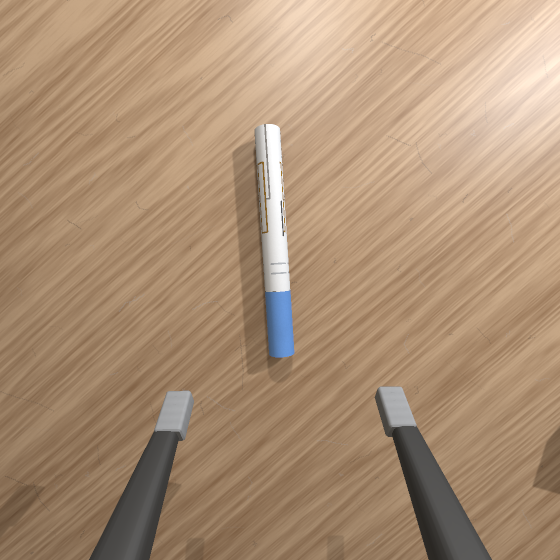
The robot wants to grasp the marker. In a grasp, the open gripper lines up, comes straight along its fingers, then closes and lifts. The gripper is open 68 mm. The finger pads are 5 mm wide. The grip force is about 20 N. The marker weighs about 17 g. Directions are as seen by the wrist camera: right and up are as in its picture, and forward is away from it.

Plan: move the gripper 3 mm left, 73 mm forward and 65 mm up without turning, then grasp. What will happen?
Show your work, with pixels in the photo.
Open fingertips: (223, 245) and (332, 242)
Their height above the table: 9 mm
Way in: clear.
The fingers overlap it by 10 mm from their tips.
Width at the pads: 15 mm
Once gripped, the pads press on it about 5° from head-on.
Weight: about 17 g
Center of mass: (274, 244)
The pads can hold that.
Answer: It's held firmly, and lifts cleanly.

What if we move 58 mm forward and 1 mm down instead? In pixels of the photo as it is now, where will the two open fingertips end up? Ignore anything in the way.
(223, 356) and (342, 354)

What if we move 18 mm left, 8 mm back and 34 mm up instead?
(132, 306) and (330, 301)
